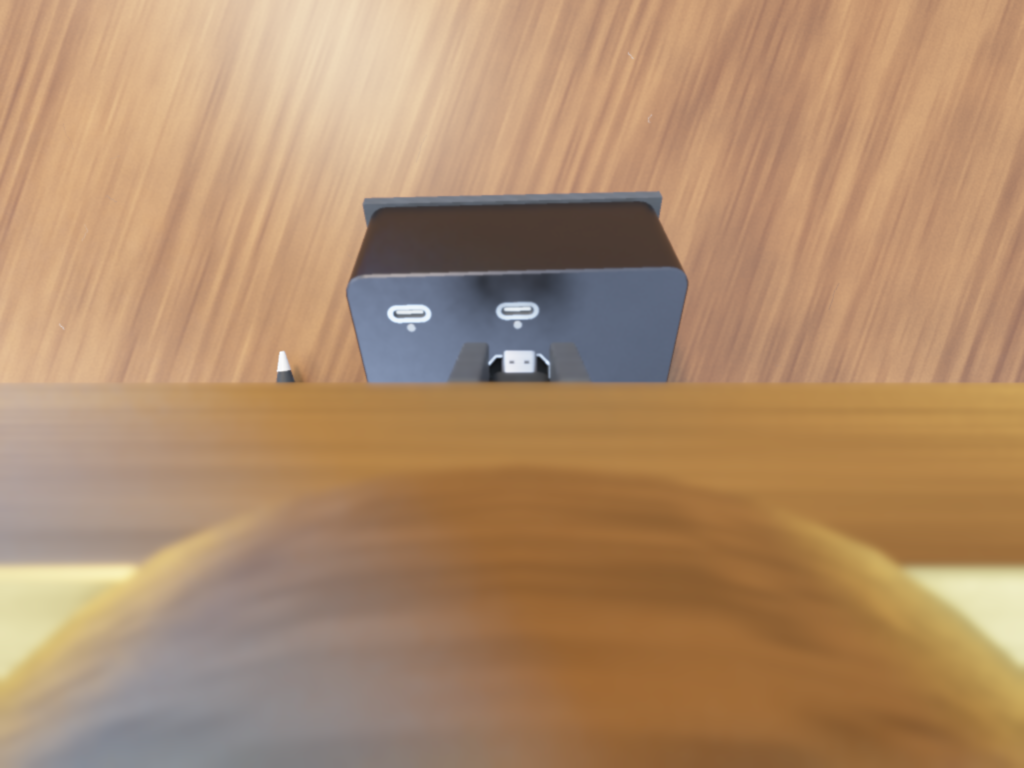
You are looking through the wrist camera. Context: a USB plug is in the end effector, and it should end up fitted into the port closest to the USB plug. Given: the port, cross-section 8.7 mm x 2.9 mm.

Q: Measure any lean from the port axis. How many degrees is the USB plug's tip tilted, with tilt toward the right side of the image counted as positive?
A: 3.0°
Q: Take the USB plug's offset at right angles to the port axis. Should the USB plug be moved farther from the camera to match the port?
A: No
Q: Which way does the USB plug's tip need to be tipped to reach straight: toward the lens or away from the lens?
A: Away from the lens, by 21.4°.
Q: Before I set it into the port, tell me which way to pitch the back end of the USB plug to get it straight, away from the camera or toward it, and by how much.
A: Toward the camera by 21.4°
